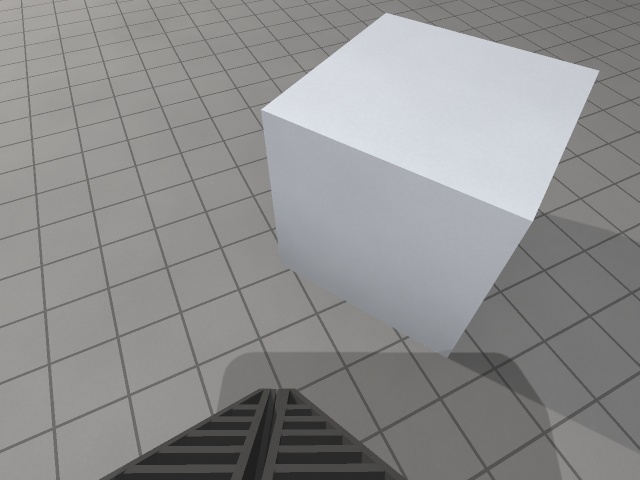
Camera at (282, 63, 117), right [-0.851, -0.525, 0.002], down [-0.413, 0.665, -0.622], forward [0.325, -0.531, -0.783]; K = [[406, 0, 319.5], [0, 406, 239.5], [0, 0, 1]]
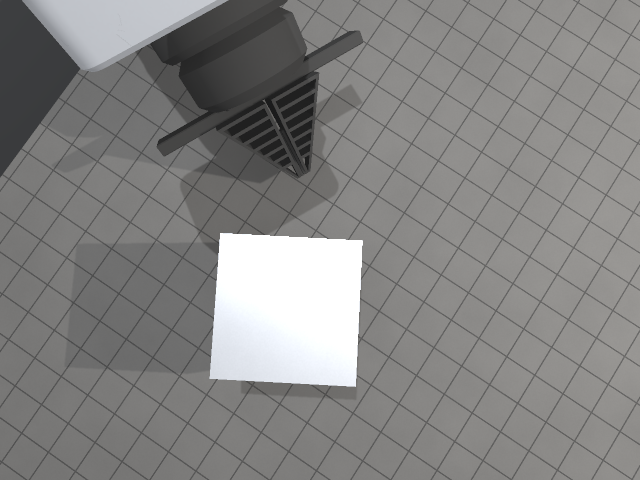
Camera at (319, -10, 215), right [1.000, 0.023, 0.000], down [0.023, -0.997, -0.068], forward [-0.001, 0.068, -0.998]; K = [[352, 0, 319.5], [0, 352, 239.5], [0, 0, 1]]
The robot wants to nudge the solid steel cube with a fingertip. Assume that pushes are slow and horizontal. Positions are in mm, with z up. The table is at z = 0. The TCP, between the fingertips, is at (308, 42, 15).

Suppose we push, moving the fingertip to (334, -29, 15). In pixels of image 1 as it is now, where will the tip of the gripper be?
(331, 186)

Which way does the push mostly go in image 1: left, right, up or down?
up

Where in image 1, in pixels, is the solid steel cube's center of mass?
(415, 182)

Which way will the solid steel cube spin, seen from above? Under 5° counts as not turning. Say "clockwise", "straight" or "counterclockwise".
clockwise
